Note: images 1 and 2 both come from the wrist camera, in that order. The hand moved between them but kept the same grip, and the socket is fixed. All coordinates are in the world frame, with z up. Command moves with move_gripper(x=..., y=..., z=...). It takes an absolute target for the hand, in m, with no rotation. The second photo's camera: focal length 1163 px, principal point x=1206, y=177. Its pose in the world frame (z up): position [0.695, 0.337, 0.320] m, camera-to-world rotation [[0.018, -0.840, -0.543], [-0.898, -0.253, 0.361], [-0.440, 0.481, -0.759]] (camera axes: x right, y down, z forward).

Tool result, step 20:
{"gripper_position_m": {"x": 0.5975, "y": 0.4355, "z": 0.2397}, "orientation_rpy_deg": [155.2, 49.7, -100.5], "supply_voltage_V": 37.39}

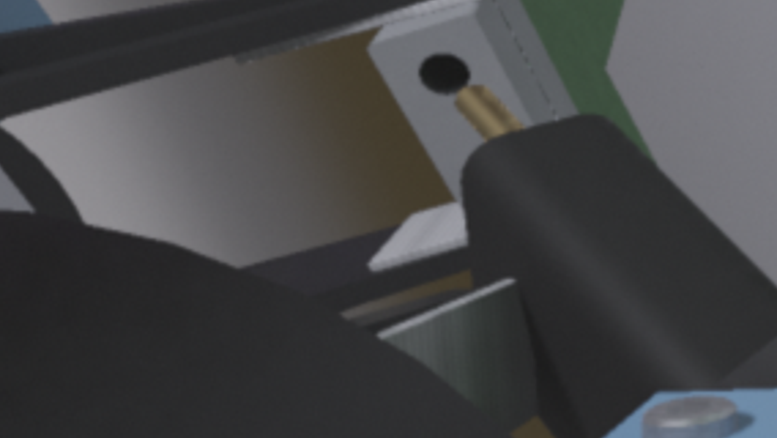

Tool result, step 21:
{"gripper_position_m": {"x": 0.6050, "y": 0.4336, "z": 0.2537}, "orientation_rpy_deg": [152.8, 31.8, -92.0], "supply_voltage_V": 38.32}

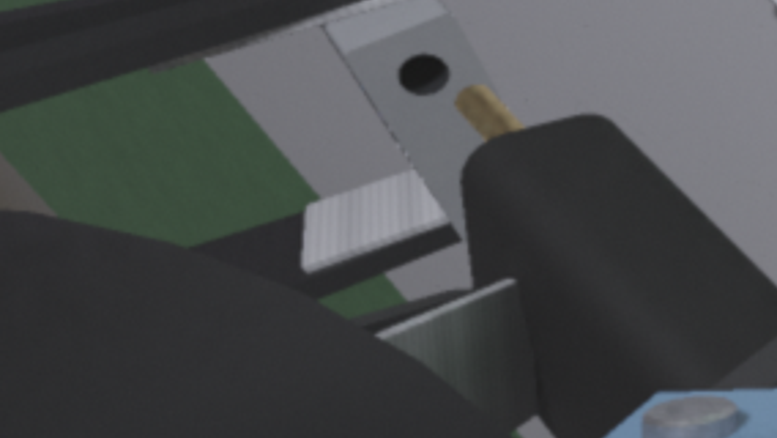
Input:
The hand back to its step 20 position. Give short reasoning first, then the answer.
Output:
Now at {"x": 0.6050, "y": 0.4336, "z": 0.2537}
Move by {"x": -0.0075, "y": 0.0019, "z": -0.0140}
x: 0.6050 - 0.0075 = 0.5975
y: 0.4336 + 0.0019 = 0.4355
z: 0.2537 - 0.0140 = 0.2397
=> move_gripper(x=0.5975, y=0.4355, z=0.2397)

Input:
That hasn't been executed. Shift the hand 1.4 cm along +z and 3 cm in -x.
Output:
move_gripper(x=0.5750, y=0.4336, z=0.2677)
